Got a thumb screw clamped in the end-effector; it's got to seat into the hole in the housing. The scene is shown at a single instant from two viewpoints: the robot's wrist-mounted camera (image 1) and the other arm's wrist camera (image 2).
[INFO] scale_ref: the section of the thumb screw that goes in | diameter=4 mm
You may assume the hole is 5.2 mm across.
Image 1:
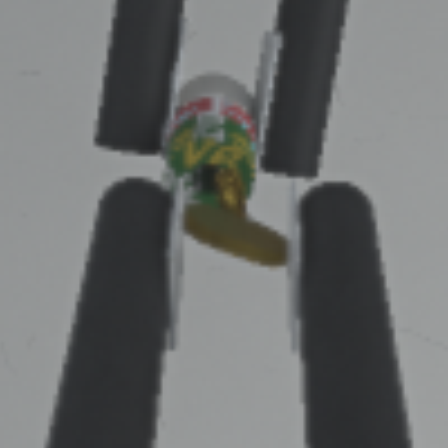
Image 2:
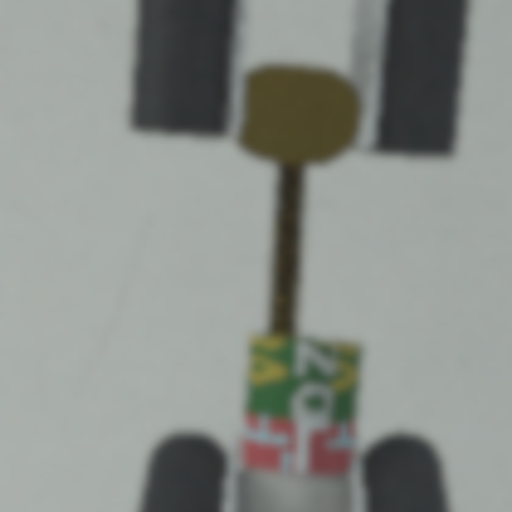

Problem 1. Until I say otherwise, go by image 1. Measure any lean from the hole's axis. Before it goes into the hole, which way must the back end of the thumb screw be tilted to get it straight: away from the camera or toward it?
The back end must be tilted 10.4° away from the camera.
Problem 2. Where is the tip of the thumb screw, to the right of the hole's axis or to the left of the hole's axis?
Right
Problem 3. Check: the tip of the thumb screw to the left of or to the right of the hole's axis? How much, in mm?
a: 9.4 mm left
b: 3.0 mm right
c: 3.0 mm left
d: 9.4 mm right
b
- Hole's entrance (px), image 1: [209, 179]
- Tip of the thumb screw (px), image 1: [229, 179]
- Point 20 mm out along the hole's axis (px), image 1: [205, 245]
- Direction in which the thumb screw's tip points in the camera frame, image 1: [-0.06, -0.31, 0.95]
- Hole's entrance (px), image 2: [306, 339]
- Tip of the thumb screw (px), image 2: [282, 333]
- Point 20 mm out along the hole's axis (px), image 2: [319, 168]
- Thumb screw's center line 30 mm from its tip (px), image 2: [297, 71]
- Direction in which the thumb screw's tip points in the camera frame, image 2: [-0.06, 0.95, 0.32]
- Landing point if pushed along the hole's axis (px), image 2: [282, 337]
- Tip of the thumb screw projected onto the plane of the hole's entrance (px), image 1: [229, 178]
